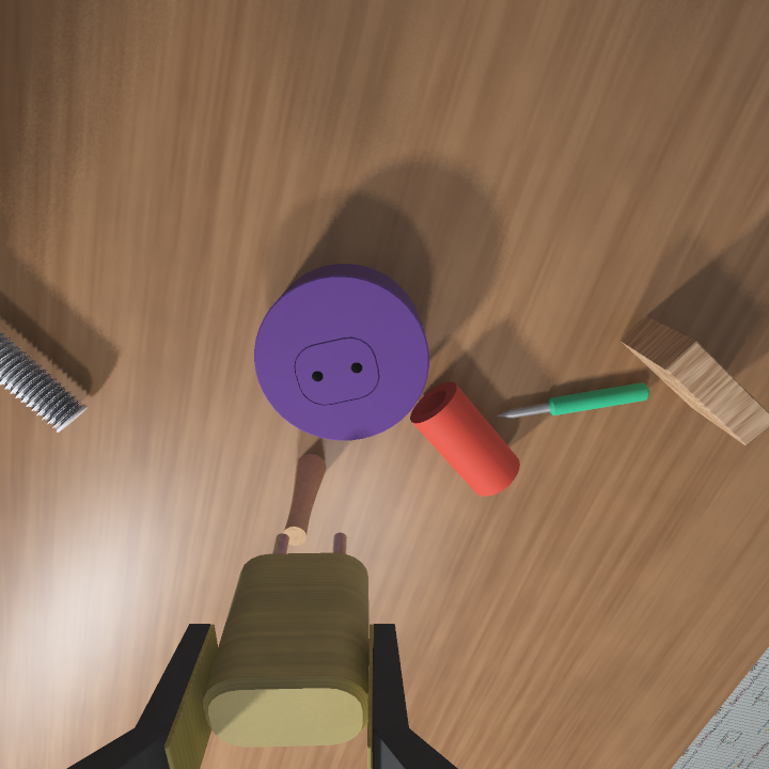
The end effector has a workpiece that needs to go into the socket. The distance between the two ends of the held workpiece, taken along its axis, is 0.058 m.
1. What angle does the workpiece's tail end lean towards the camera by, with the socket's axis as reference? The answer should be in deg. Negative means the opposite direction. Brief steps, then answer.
Tip at (311, 536)
50 mm back along its center line: (291, 684)
If it were straight, that would be at (285, 676)
The difference has a component of 8.1 px away from the camera
At about 2.93 px/mm, that's 8.1 / 2.93 = 2.8 mm
Its tail end leans asin(2.8 / 50) = 3° that way, so its tip points towards the camera
So: -3
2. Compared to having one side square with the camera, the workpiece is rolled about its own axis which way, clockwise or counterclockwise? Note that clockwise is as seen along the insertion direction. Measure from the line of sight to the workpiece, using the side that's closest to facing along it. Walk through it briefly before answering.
Across its tip, its midline runs from (276, 537) to (346, 536)
Square to the camera, that would run from (276, 533) to (346, 540)
So it's rolled about 9° counterclockwise
So: Counterclockwise
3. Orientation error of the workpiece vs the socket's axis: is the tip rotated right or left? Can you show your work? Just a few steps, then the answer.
Tip at (311, 536)
50 mm back along its center line: (291, 684)
If it were straight, that would be at (285, 676)
The difference has a component of 7.5 px right
At about 4.19 px/mm, that's 7.5 / 4.19 = 1.8 mm
Its tail end leans asin(1.8 / 50) = 2° that way, so its tip points left
So: Left
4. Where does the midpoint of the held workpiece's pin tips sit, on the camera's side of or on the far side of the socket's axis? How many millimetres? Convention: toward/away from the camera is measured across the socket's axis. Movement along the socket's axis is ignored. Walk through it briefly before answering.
Tip at (311, 536), socket at (337, 372)
Gap along the axis ≈ 84.0 mm
Pushed straight in, it lands at (333, 423)
Its miss has a component of 51.1 px away from the camera
Scale that way ≈ 1.9 px/mm
Offset = 51.1 / 1.9 = 26.9 mm
So: 26.9 mm to the far side
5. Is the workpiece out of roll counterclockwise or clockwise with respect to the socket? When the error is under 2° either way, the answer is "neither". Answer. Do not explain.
Clockwise
